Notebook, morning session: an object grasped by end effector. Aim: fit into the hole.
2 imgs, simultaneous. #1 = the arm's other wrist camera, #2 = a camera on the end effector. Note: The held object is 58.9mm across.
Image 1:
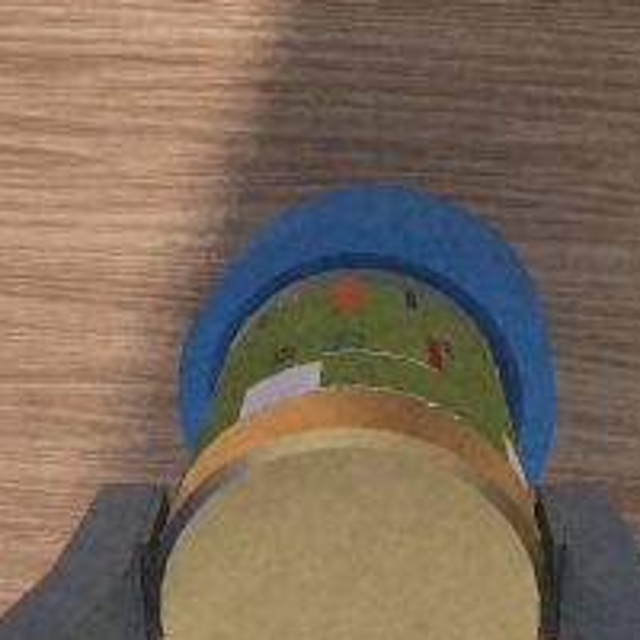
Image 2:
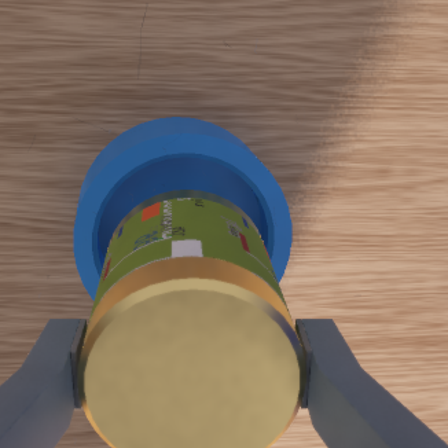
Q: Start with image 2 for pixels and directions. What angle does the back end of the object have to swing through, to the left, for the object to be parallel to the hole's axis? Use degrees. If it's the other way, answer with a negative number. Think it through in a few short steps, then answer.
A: Leading end at (186, 265)
50 mm back along its center line: (189, 328)
If it were straight, that would be at (203, 327)
The difference has a component of 13.5 px to the left
At about 3.33 px/mm, that's 13.5 / 3.33 = 4.1 mm
Its back end leans asin(4.1 / 50) = 5° that way, so its leading end points to the right
So: -5
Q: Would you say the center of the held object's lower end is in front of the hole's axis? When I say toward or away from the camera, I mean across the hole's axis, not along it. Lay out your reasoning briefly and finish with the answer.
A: Image 2: leading end at (186, 265), hole at (184, 244)
Image 1: leading end at (359, 402), hole at (363, 407)
Let g be the gap along the axis, d the offset away from image 2's camera, and s the offset to the right in image 2
s ≈ -1.4 mm
In image 2 it looks 7.7 mm out along the axis: 0.35 g + 0.93 d + 0.01 s = 7.7
In image 1 it looks -1.0 mm out along the axis: 0.39 g - 0.81 d + 0.43 s = -1.0
Solving: g = 9.1 mm, d = 4.9 mm
So: no
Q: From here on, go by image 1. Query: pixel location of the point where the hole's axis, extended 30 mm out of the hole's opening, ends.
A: (348, 466)
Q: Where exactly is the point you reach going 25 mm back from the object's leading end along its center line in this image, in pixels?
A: (357, 451)
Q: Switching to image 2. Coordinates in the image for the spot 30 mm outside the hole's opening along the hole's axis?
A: (193, 275)
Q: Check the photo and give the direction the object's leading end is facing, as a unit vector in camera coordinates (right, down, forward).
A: [-0.02, -0.42, 0.91]
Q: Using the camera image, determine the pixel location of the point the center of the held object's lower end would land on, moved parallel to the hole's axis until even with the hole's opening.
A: (184, 257)
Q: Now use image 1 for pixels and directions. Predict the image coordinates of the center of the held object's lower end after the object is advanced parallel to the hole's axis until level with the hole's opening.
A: (364, 386)
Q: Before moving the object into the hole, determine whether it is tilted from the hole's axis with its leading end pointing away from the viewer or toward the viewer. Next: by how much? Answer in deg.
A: away, 1 degree
